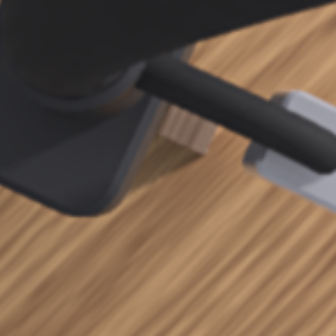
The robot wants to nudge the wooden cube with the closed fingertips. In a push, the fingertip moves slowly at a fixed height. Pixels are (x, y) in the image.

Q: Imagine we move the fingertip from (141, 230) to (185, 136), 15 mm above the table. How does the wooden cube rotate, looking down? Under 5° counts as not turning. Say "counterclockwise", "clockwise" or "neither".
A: neither
